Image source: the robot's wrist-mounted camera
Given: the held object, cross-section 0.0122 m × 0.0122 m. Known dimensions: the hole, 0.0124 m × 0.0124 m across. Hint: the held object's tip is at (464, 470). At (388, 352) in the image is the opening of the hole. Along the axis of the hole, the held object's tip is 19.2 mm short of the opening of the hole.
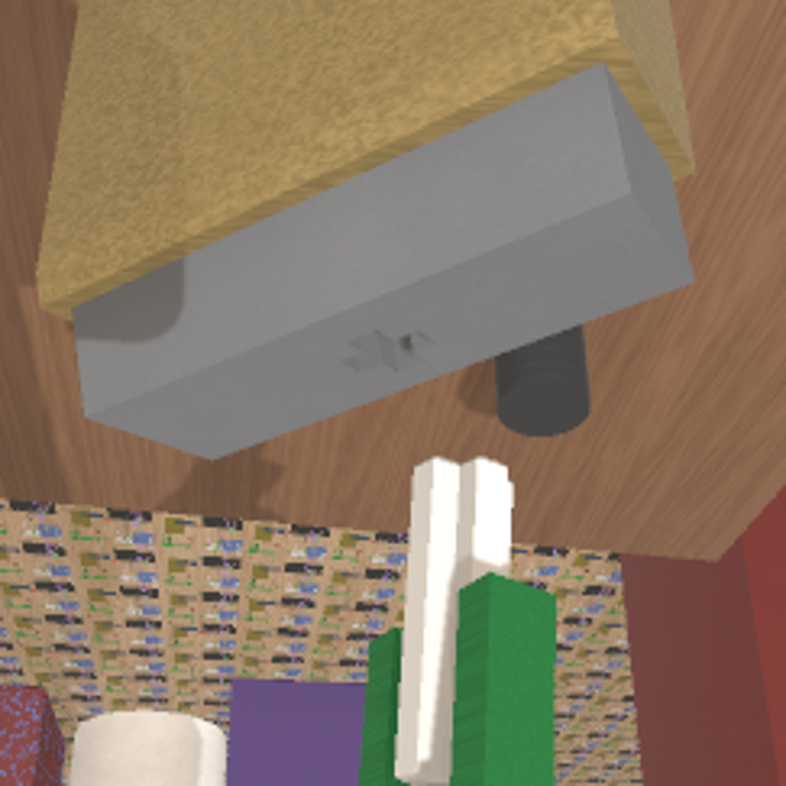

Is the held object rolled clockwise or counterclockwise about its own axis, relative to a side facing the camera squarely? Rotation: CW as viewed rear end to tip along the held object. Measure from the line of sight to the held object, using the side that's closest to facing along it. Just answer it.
Clockwise
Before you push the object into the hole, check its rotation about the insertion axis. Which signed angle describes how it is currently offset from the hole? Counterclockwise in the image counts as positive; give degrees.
+25°
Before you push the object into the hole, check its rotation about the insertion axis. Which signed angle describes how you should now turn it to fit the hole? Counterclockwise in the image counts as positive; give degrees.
-25°
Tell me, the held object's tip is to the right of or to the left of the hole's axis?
Right
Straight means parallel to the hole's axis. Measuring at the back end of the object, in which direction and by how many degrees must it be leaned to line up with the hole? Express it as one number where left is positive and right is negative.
-12°
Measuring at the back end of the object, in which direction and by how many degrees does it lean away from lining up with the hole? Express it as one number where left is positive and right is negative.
+12°
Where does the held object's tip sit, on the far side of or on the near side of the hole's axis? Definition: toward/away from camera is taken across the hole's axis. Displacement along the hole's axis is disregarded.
Near side
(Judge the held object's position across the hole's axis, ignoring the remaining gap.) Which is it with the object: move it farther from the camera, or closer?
Move it farther from the camera, 4.0 mm.
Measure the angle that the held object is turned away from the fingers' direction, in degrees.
10
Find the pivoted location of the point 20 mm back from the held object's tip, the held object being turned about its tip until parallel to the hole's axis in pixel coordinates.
(490, 621)
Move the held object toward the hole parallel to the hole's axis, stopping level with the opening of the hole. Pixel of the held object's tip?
(440, 331)
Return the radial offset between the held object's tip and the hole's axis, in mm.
8.2
